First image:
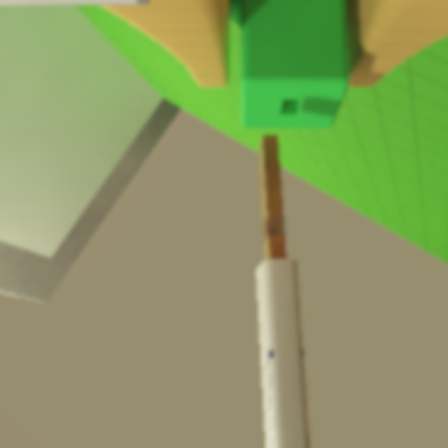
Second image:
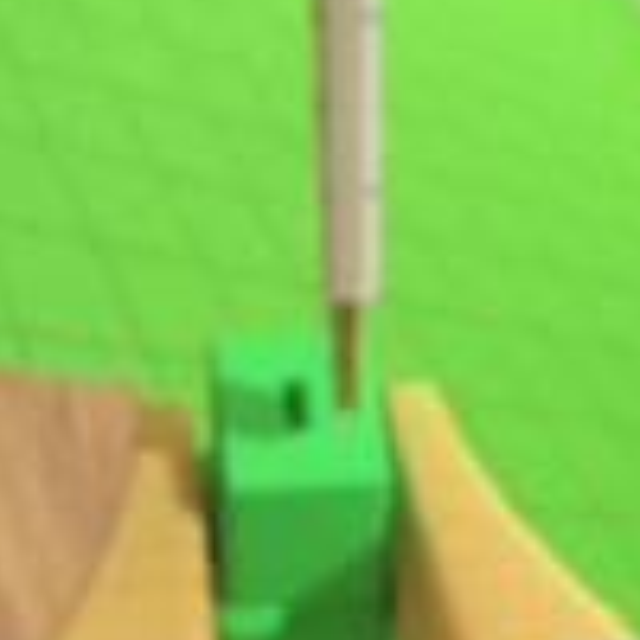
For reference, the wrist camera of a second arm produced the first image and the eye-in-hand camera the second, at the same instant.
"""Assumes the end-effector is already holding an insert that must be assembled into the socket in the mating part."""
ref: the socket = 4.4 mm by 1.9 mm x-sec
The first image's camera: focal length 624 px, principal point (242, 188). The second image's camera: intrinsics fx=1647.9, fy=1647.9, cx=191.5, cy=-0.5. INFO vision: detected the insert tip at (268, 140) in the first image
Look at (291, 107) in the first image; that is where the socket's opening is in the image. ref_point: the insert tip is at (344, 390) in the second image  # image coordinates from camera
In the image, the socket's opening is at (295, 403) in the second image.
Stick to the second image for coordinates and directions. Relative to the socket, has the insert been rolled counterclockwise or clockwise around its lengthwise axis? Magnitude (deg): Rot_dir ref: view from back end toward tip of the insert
Hard to tell from this view: probably between 11 degrees clockwise and 21 degrees counterclockwise. A closer look or another angle would help.
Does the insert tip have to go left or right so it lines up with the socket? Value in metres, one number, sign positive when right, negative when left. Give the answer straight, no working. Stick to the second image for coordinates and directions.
-0.0034
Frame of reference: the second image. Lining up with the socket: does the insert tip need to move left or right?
left
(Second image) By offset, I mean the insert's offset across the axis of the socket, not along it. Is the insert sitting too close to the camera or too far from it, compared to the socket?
Too close
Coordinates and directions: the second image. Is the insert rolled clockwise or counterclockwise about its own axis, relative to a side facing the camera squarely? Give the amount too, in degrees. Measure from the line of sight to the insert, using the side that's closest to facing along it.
Can't tell exactly from this view: probably between 10 degrees clockwise and 22 degrees counterclockwise. A closer look or another angle would help.
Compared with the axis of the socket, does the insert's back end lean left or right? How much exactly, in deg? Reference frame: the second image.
3 degrees left
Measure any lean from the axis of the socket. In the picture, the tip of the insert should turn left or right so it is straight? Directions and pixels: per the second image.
left
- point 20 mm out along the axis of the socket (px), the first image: (295, 283)
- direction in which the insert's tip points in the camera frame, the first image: [-0.05, -0.97, 0.24]
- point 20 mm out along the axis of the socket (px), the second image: (303, 203)
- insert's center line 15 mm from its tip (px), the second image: (342, 233)
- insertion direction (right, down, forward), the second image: [0.01, 0.79, 0.61]
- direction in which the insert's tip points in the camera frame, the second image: [0.06, 0.80, 0.60]
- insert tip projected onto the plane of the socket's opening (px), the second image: (341, 436)
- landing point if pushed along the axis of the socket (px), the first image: (267, 96)
